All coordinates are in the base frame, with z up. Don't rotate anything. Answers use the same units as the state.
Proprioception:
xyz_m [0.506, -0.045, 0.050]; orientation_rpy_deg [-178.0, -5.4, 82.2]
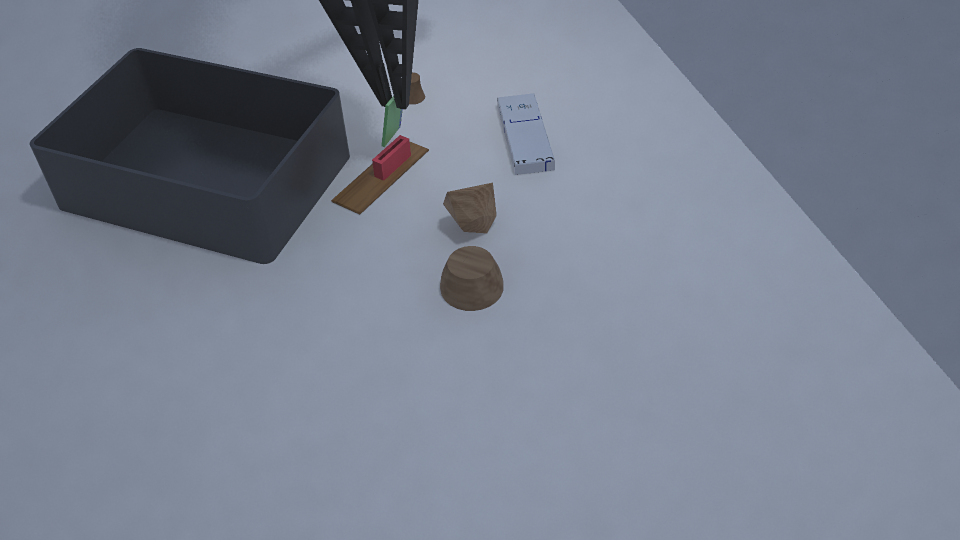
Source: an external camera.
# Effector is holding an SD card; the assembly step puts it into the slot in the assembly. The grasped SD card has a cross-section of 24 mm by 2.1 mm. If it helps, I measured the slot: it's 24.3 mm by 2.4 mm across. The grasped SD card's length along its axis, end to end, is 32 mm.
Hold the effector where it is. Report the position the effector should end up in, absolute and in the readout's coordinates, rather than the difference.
[0.506, -0.045, 0.050]
